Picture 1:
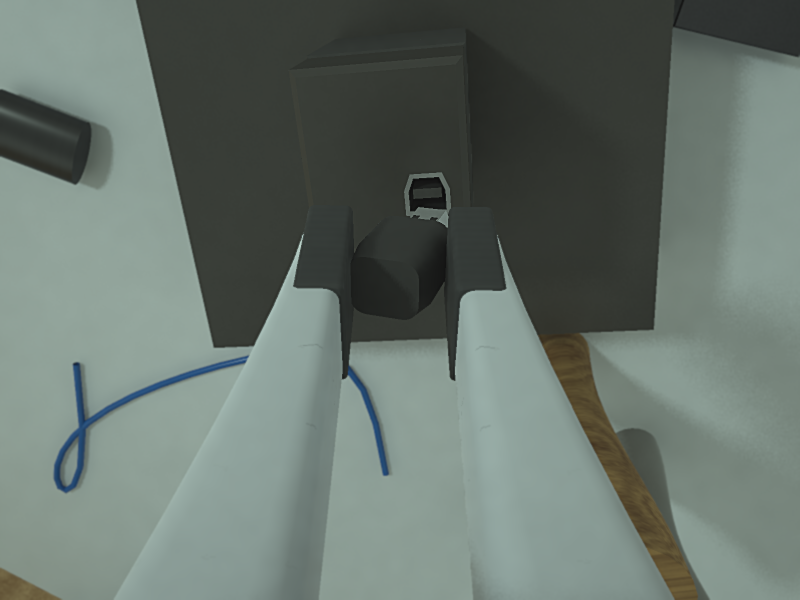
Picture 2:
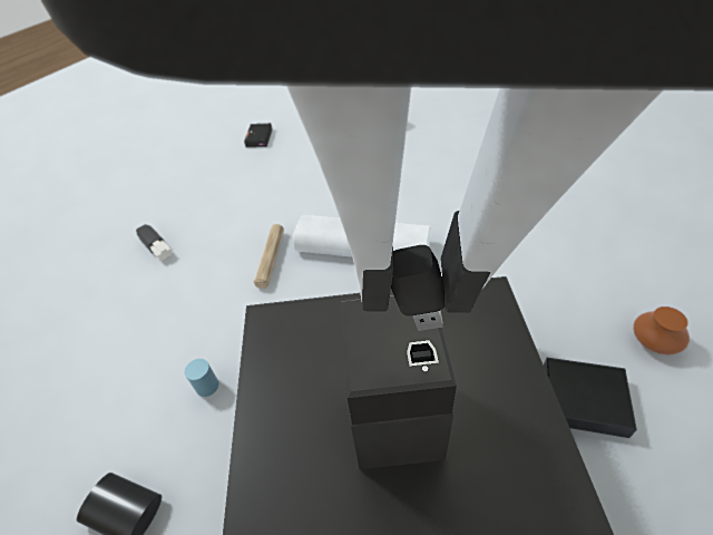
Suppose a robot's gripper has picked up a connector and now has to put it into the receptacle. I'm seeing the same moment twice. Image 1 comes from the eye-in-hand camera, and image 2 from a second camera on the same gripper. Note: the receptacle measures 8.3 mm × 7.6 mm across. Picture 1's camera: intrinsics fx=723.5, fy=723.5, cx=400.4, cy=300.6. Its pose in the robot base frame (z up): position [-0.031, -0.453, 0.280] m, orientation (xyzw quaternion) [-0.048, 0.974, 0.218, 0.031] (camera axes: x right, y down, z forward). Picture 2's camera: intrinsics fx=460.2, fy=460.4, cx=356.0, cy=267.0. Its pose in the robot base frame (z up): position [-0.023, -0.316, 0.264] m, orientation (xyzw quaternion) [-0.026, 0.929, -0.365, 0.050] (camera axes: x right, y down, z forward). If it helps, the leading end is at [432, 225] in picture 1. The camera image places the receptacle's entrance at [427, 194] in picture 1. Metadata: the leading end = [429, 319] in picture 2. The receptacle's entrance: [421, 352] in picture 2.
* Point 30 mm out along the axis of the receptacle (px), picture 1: [419, 240]
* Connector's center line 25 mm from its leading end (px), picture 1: [392, 277]
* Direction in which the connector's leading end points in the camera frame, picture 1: [0.30, -0.44, 0.85]
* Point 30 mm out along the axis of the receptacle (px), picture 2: [424, 299]
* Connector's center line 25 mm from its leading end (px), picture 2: [413, 271]
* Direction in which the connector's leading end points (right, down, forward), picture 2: [0.30, 0.63, 0.72]
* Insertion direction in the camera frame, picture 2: [0.07, 0.68, 0.73]
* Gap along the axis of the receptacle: 19.9 mm
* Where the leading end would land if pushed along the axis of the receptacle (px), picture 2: [427, 353]
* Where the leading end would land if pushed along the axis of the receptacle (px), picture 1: [436, 196]
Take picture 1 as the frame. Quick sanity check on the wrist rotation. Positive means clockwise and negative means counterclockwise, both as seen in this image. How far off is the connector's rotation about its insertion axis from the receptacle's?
6°
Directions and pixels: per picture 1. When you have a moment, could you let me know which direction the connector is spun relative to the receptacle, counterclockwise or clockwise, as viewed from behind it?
Clockwise
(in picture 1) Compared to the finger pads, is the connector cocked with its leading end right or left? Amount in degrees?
Right, 18°
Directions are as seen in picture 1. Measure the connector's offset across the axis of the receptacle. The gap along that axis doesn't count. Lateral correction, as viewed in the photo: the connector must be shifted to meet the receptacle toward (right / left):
Left
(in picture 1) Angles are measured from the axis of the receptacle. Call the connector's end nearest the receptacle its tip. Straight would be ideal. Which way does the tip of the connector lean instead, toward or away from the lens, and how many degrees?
Toward the lens, 4°
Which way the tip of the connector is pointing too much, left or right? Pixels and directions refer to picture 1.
It points too much to the right.
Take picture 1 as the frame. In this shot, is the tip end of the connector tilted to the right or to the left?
It's tilted to the right.
